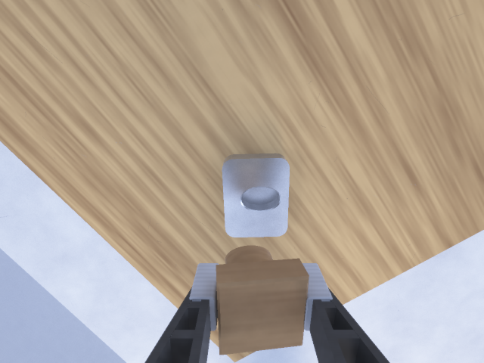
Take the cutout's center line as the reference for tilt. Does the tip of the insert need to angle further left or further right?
Further right
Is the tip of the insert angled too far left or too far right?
Too far left
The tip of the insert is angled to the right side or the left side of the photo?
It is angled to the left side.
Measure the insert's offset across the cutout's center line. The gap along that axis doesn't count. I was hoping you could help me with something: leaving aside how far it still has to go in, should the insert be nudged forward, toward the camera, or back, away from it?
forward
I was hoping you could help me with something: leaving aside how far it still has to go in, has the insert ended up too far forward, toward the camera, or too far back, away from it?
back
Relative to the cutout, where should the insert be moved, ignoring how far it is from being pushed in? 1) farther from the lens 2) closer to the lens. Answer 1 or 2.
2
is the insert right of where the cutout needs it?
no
